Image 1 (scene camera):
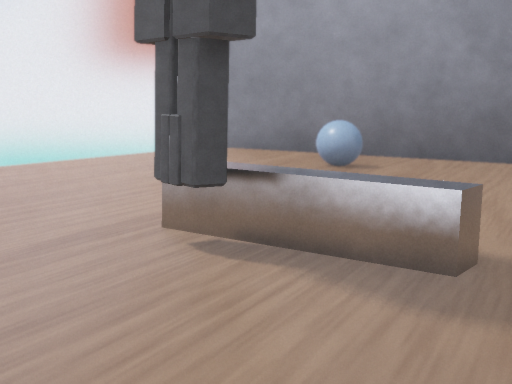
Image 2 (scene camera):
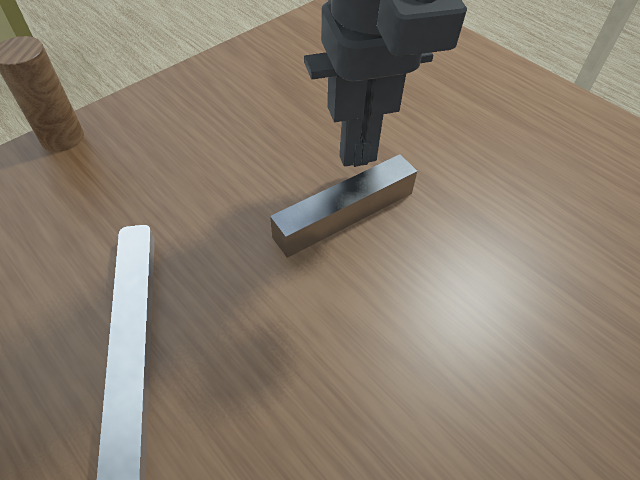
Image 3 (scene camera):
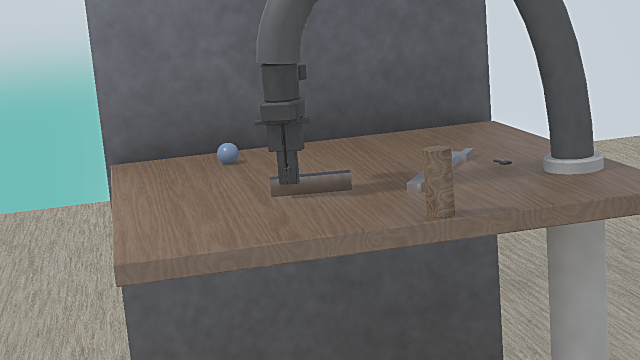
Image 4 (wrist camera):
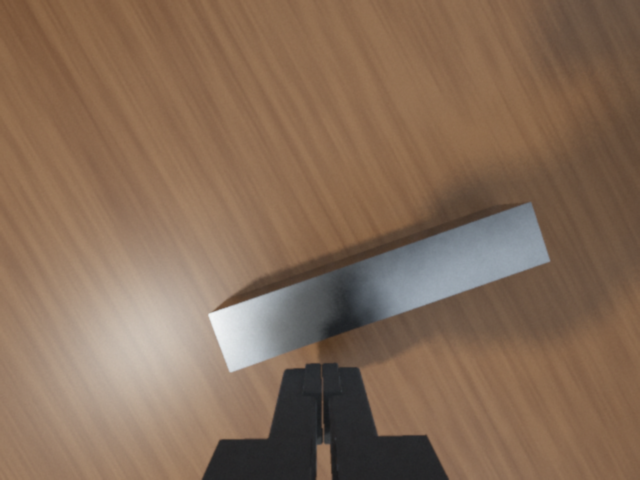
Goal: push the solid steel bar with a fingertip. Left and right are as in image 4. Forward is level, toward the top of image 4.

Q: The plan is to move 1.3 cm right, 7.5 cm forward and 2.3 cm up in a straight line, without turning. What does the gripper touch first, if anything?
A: The solid steel bar
